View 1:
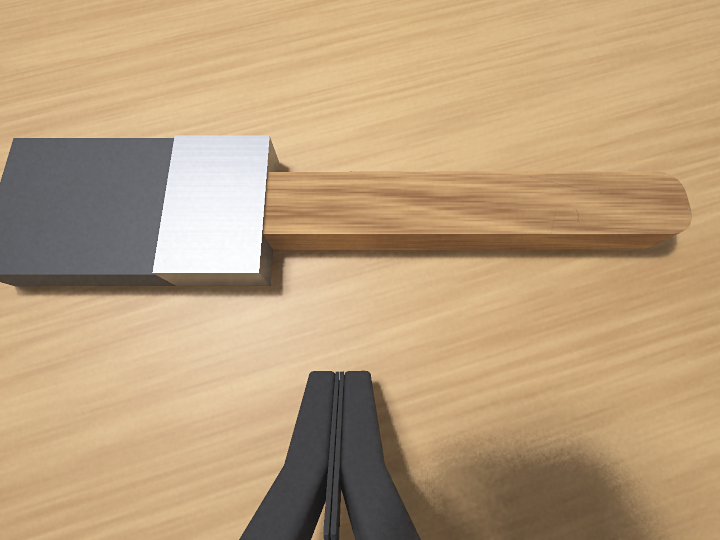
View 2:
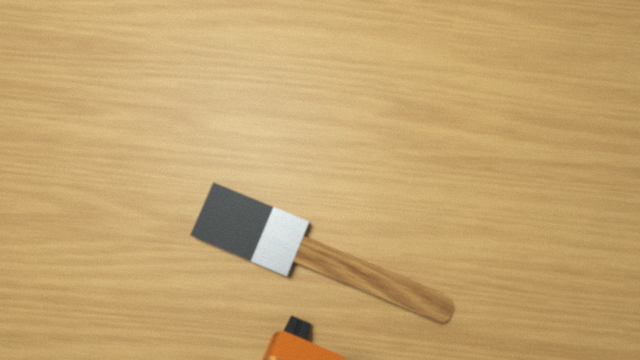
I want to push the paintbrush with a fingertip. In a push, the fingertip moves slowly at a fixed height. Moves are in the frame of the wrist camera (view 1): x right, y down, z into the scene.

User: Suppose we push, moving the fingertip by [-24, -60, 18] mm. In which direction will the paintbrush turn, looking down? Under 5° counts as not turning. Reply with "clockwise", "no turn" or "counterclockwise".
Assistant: no turn

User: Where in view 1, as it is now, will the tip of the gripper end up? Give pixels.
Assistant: [261, 159]

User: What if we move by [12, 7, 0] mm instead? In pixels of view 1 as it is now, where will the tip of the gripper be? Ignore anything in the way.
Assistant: [387, 415]
